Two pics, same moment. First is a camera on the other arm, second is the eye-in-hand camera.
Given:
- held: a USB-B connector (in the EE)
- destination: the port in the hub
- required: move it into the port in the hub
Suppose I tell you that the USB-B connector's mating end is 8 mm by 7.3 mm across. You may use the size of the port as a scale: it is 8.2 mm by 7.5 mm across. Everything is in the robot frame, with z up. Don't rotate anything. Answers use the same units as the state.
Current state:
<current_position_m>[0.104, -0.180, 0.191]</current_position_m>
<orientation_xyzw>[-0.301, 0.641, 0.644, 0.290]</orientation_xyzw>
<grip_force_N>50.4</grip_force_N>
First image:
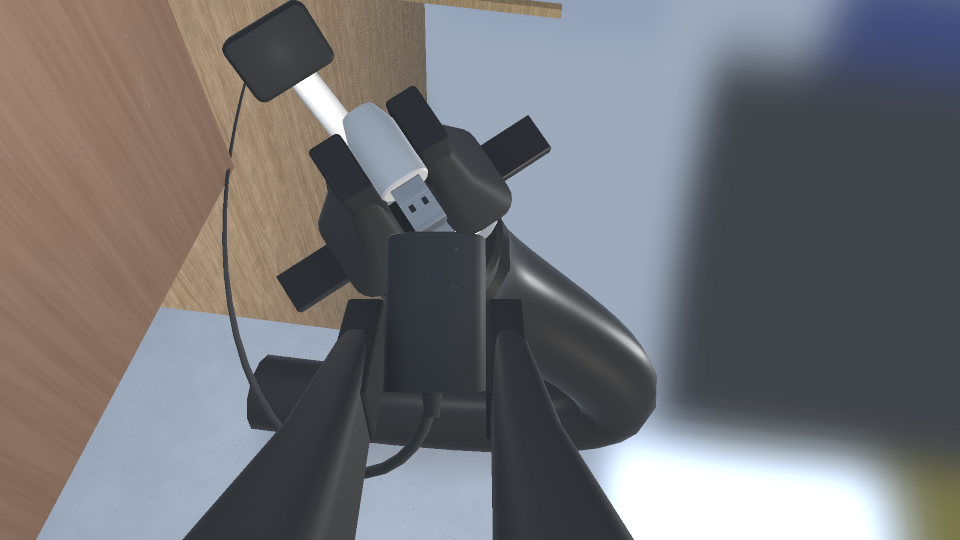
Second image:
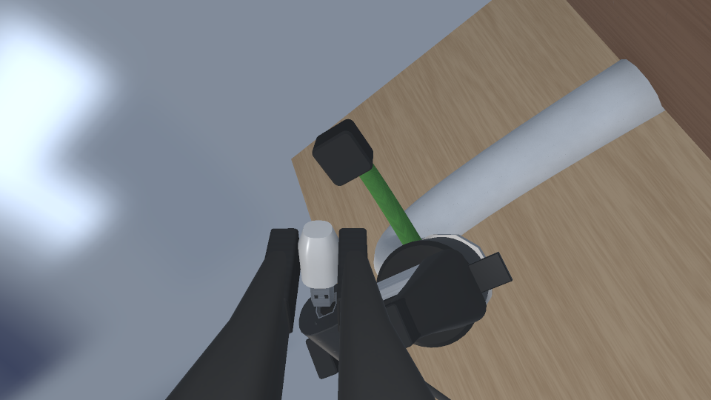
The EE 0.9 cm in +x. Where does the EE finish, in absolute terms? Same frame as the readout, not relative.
[0.113, -0.180, 0.191]
